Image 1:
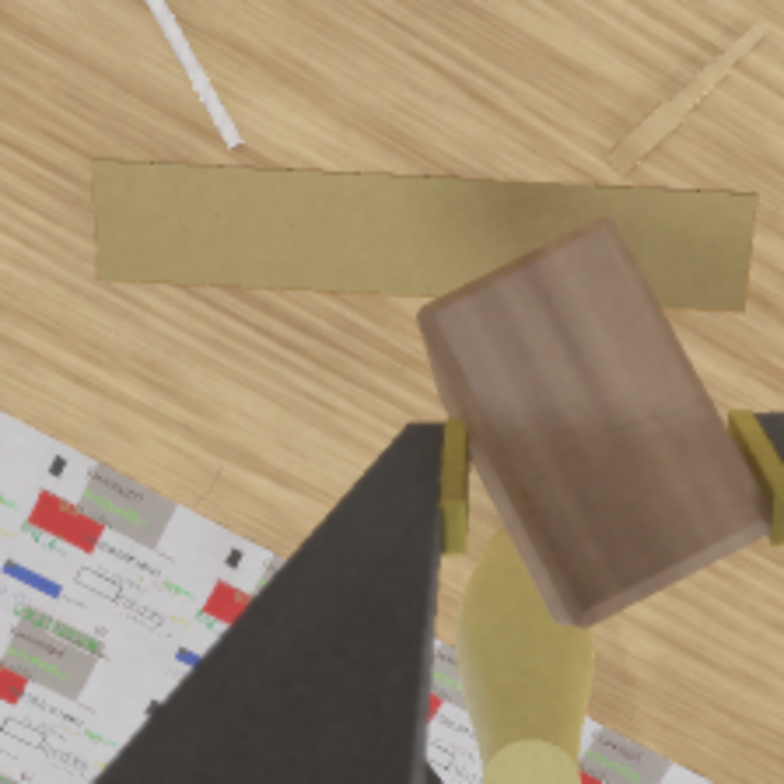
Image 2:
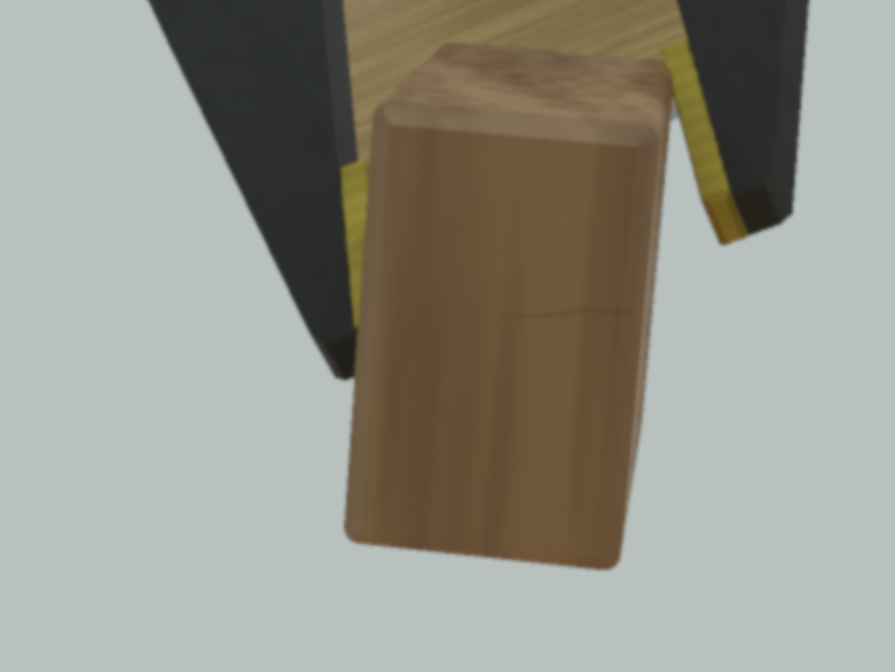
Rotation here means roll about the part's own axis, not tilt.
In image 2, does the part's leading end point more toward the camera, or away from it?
toward

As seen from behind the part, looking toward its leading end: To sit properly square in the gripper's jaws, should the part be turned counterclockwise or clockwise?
clockwise

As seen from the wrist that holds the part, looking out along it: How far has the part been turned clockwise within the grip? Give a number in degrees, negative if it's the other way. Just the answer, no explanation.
-26

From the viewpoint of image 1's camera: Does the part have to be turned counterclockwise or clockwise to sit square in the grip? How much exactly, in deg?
26 degrees clockwise
